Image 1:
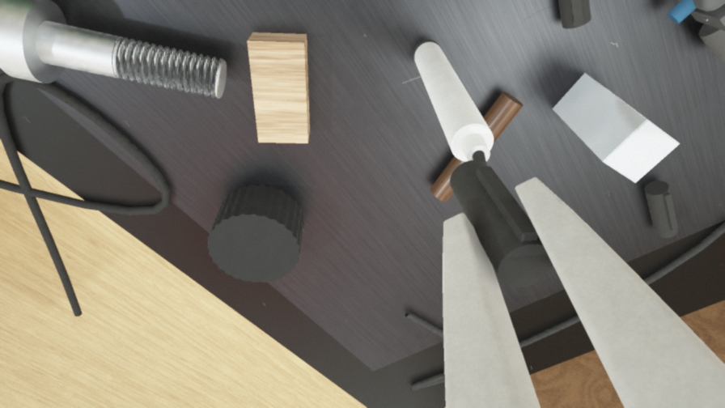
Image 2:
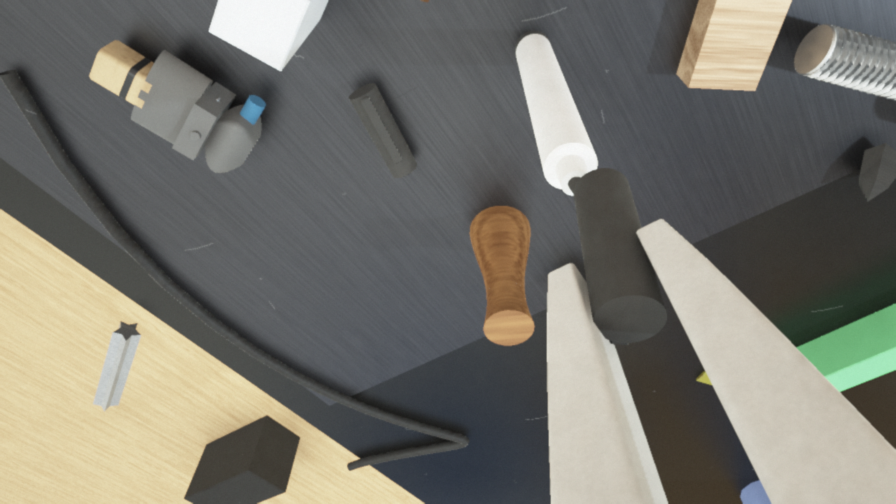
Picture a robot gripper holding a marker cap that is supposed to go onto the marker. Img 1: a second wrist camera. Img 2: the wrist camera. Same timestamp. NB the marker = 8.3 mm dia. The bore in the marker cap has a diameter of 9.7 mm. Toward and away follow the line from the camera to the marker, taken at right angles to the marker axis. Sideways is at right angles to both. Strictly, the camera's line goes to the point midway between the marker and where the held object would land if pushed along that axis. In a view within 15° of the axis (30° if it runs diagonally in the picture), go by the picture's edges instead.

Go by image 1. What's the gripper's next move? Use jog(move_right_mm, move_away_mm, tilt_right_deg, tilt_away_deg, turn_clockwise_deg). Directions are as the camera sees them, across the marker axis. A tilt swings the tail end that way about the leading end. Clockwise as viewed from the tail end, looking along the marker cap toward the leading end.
jog(5.3, -0.7, -5, 1, 0)
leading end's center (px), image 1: (470, 178)
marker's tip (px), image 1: (482, 164)
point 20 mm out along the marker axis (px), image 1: (500, 200)
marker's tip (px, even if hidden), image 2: (579, 194)
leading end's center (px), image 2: (600, 190)
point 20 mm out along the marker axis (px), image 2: (594, 241)
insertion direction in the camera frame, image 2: [0.02, -0.62, 0.79]
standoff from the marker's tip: 0.33 cm
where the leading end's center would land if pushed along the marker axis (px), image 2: (598, 183)
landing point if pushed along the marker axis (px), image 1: (467, 172)

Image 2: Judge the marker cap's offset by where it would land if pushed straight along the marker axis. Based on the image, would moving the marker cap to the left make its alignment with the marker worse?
No

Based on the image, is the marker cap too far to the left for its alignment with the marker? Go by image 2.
No

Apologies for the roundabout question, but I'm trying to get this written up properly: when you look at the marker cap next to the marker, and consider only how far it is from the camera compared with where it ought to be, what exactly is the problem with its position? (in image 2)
It's too close to the camera

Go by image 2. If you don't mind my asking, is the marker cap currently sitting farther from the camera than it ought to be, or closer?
closer
